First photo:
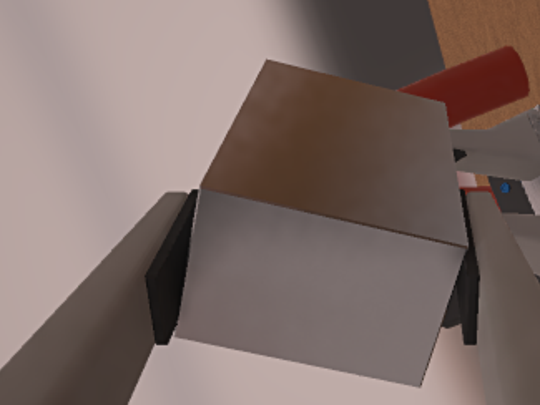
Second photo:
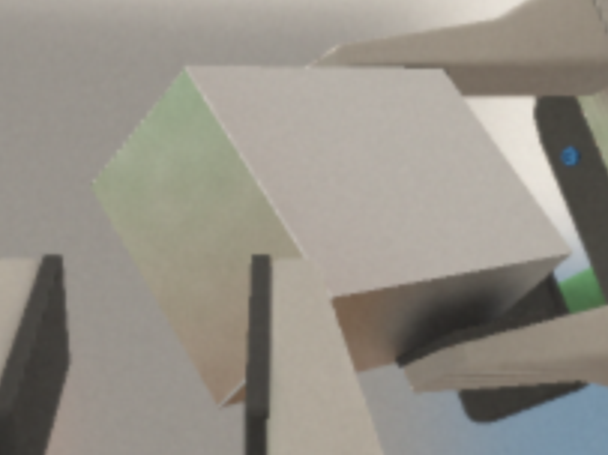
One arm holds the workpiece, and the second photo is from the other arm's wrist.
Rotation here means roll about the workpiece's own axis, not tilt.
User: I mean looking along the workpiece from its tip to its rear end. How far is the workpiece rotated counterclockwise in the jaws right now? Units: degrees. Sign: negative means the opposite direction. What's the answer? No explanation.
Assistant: 14

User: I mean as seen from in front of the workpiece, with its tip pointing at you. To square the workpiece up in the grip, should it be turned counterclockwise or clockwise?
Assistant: clockwise

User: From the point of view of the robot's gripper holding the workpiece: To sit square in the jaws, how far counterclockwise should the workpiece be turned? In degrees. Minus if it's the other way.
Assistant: 14

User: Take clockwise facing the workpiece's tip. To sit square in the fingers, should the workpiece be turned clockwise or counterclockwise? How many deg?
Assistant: 14° clockwise
